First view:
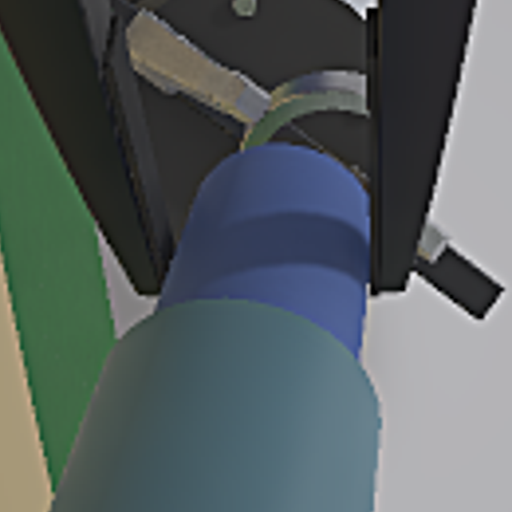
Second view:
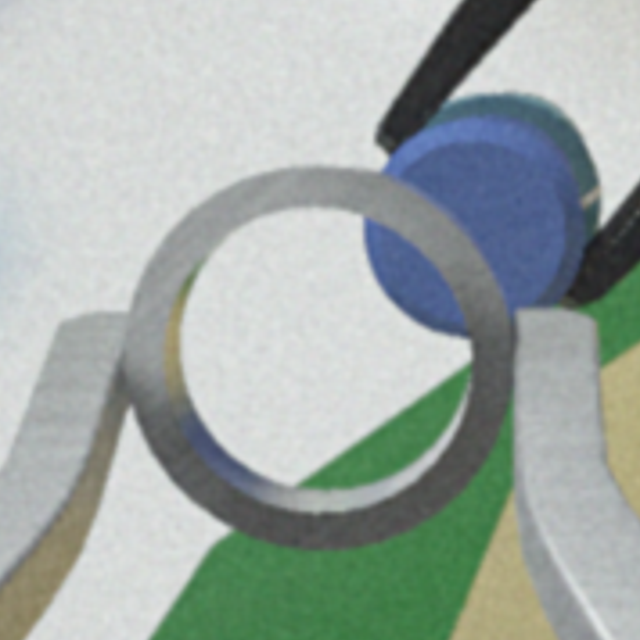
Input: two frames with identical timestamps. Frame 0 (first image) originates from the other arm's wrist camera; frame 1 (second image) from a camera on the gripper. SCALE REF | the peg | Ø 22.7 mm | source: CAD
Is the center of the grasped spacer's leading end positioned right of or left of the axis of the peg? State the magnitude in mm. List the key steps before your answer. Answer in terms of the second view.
Leading end at (324, 349), peg at (472, 232)
Gap along the axis ≈ 30.6 mm
Pushed straight on, it lands at (375, 293)
Its miss has a component of 97.4 px left
Scale that way ≈ 9.86 px/mm
Offset = 97.4 / 9.86 = 9.9 mm
Final answer: 9.9 mm left
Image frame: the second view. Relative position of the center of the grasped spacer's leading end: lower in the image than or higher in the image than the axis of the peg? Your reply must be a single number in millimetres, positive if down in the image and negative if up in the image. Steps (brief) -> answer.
Leading end at (324, 349), peg at (472, 232)
Gap along the axis ≈ 30.6 mm
Pushed straight on, it lands at (375, 293)
Its miss has a component of 61.1 px down in the image
Scale that way ≈ 9.76 px/mm
Offset = 61.1 / 9.76 = 6.3 mm
Final answer: 6.3
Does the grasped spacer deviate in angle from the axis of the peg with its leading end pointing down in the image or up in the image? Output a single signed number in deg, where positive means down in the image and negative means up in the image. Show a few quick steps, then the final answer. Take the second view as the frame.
Leading end at (324, 349)
10 mm back along its center line: (307, 373)
If it were straight, that would be at (301, 374)
The difference has a component of 1.4 px up in the image
At about 13.38 px/mm, that's 1.4 / 13.38 = 0.1 mm
Its tail end leans asin(0.1 / 10) = 1° that way, so its leading end points down in the image
Final answer: 1
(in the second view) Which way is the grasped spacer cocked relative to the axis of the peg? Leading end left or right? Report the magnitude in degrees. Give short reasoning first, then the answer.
Leading end at (324, 349)
10 mm back along its center line: (307, 373)
If it were straight, that would be at (301, 374)
The difference has a component of 5.9 px right
At about 13.46 px/mm, that's 5.9 / 13.46 = 0.4 mm
Its tail end leans asin(0.4 / 10) = 2° that way, so its leading end points left
Final answer: 2 degrees left
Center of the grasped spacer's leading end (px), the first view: (335, 178)
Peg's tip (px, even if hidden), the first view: (285, 217)
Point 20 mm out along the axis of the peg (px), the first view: (303, 143)
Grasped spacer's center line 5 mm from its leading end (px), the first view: (337, 161)
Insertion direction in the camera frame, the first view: [-0.08, 0.58, -0.81]
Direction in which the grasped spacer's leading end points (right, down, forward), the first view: [-0.05, 0.61, -0.79]
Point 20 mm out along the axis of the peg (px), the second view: (457, 256)
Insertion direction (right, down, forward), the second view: [0.04, -0.22, 0.97]
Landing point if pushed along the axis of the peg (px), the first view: (314, 292)
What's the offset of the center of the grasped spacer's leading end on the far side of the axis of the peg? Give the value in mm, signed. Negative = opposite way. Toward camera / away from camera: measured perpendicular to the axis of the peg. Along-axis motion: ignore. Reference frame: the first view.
10.3
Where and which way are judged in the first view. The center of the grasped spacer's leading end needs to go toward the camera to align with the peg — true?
Yes
